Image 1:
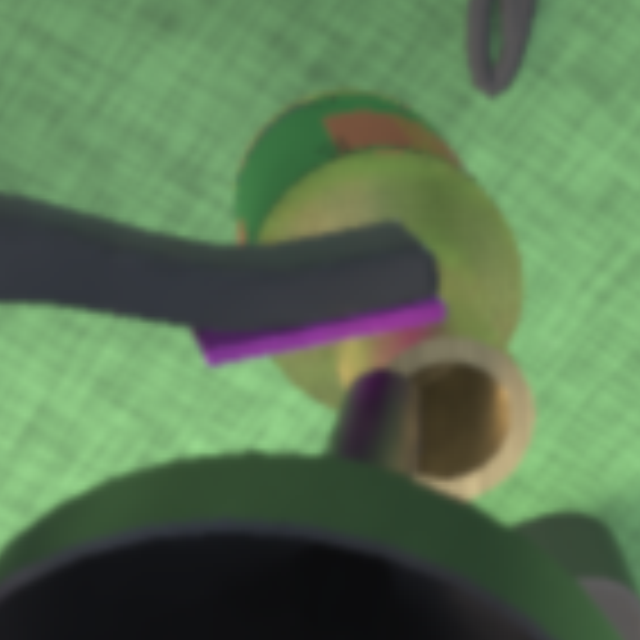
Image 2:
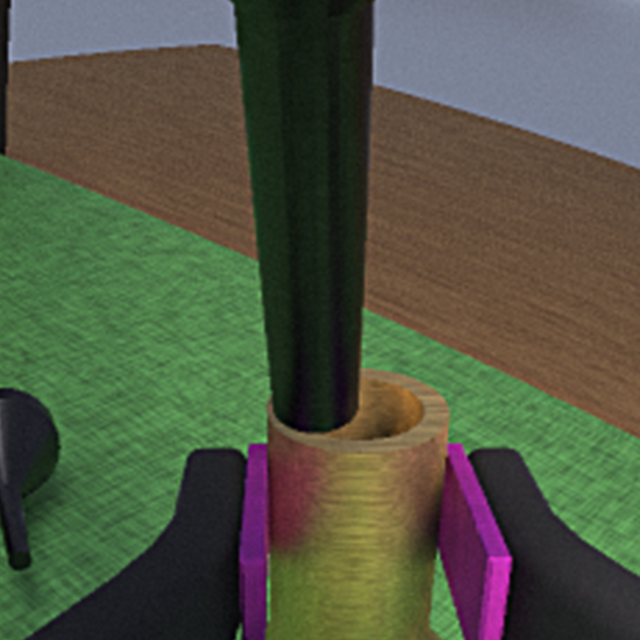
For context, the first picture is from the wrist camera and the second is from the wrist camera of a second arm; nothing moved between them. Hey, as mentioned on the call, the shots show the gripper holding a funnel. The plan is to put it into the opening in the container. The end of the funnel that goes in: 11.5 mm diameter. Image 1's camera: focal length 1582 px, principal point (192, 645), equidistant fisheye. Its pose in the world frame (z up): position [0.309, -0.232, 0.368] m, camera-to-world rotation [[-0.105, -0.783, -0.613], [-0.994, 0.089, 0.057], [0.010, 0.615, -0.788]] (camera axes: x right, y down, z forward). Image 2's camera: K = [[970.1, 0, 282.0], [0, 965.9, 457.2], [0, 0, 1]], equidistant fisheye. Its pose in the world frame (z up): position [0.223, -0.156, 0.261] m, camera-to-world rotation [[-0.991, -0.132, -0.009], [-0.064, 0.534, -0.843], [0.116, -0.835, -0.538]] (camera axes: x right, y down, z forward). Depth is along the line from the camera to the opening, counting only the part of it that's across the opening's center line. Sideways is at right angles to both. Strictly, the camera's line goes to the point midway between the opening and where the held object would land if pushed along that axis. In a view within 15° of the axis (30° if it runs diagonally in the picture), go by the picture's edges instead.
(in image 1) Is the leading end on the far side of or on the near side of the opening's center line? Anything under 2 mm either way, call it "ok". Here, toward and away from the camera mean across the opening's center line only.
Near side

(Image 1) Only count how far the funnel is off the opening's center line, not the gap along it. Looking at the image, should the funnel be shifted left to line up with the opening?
No

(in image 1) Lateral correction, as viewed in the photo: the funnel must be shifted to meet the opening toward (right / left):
Right

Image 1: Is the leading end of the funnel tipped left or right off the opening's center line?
Right
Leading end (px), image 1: (383, 405)
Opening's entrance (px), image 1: (447, 421)
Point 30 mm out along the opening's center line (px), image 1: (497, 535)
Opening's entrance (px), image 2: (358, 407)
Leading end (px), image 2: (315, 404)
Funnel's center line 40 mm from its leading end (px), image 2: (305, 38)
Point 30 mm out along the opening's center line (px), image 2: (364, 150)
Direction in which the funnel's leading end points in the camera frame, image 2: [0.04, 0.73, 0.69]
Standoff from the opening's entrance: 4 mm
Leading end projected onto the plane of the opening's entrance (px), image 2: (315, 440)
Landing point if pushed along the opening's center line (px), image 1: (378, 391)

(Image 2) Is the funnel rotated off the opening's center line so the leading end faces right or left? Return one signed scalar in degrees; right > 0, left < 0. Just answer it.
1.1
